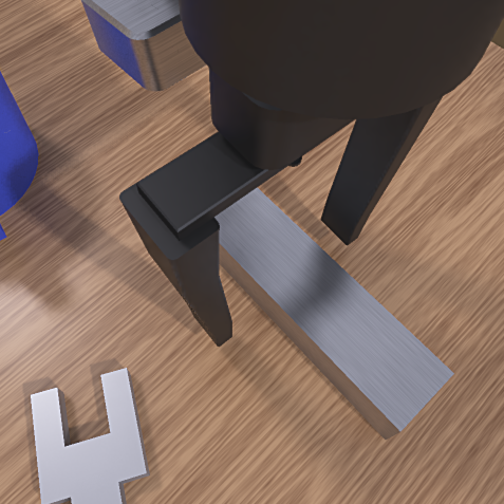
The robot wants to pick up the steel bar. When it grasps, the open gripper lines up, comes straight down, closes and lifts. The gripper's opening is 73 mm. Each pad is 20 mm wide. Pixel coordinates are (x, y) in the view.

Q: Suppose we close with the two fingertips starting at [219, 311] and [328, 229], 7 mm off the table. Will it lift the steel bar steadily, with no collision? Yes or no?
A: Yes
